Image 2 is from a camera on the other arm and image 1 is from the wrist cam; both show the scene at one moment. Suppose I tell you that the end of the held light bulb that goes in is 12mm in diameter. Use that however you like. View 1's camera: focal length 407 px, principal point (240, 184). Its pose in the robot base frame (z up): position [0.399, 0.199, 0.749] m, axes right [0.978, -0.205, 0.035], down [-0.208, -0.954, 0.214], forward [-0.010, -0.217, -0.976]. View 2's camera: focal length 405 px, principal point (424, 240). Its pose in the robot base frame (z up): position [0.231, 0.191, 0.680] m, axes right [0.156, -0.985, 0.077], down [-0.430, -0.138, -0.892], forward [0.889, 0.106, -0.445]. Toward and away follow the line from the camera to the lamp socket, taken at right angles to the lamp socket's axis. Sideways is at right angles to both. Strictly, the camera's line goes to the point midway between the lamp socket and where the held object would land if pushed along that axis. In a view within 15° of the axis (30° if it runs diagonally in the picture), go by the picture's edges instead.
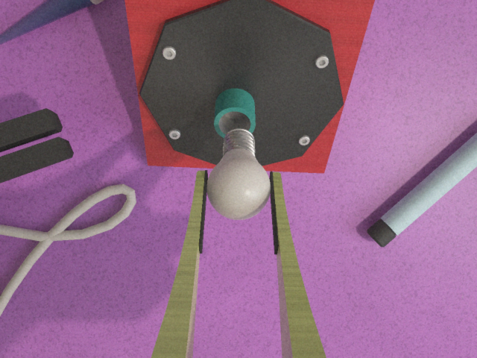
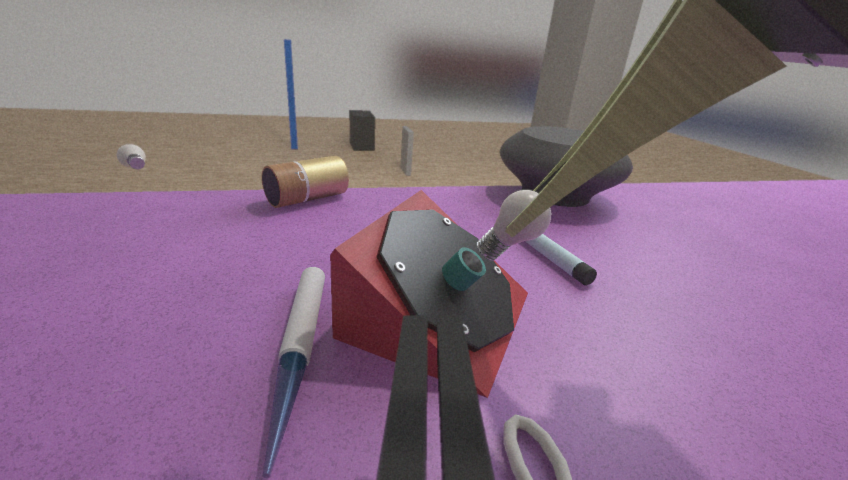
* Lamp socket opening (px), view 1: (234, 124)
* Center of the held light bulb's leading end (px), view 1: (239, 139)
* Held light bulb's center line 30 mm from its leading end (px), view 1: (238, 198)
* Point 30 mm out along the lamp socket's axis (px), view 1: (234, 178)
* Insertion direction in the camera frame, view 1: [0.00, -0.72, 0.70]
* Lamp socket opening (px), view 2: (472, 261)
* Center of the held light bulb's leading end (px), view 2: (486, 250)
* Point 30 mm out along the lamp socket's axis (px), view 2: (516, 220)
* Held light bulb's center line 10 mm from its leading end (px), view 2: (500, 237)
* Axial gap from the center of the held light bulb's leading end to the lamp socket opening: 8 mm
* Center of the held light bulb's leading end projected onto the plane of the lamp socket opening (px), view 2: (474, 261)
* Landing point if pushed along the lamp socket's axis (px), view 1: (239, 126)
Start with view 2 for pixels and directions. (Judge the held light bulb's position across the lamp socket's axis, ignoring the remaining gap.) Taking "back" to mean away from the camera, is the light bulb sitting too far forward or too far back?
too far back
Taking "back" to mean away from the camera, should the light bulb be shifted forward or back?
forward
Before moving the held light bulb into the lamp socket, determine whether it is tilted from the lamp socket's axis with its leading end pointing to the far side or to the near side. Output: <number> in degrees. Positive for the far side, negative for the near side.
0
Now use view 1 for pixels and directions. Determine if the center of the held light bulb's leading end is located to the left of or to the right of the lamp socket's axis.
Right
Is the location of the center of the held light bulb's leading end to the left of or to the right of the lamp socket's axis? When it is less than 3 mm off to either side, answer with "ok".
ok
